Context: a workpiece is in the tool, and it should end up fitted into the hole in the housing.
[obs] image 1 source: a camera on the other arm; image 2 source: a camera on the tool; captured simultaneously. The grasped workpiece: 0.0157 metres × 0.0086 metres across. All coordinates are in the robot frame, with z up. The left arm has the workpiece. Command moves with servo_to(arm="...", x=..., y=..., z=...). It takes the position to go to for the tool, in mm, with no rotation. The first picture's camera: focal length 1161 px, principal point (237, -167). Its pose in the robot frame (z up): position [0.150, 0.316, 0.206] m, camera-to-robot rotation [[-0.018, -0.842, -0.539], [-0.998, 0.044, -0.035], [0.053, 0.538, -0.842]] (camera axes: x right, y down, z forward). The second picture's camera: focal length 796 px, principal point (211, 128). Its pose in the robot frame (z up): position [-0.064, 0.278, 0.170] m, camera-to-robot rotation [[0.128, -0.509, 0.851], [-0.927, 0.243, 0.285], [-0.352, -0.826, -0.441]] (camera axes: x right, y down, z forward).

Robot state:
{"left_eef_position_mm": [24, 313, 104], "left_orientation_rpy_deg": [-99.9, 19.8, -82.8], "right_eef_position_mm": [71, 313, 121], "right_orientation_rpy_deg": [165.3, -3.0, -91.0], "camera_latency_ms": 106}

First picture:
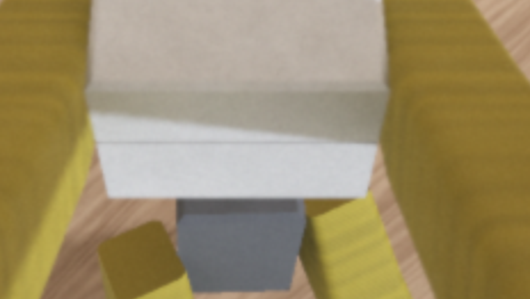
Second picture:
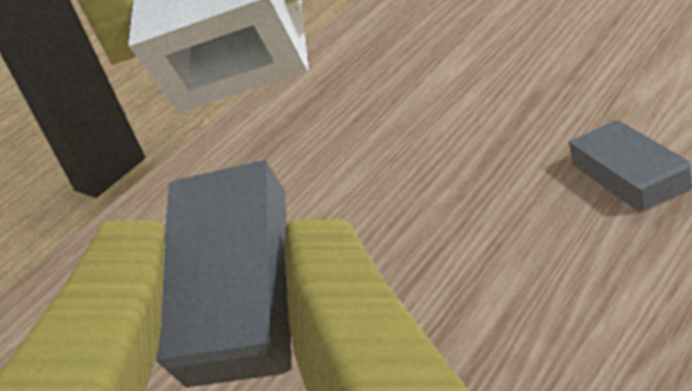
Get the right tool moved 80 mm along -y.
servo_to(arm="right", x=71, y=233, z=121)
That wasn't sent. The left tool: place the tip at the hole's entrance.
servo_to(arm="left", x=48, y=313, z=114)
